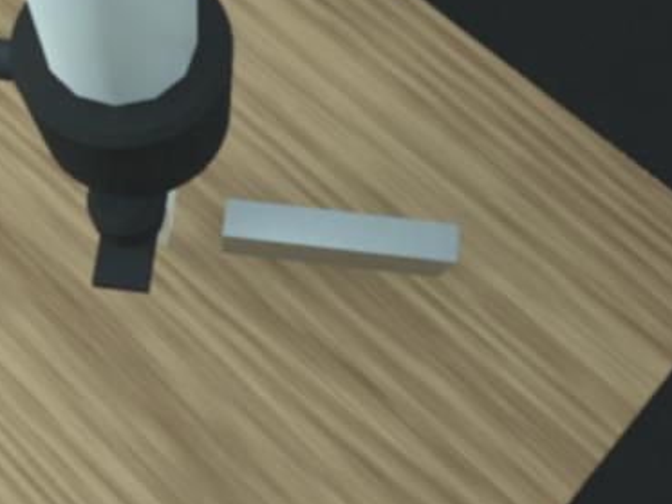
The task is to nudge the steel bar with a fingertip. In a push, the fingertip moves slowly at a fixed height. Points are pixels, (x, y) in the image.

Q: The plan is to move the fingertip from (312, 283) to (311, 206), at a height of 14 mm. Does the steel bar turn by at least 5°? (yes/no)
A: yes
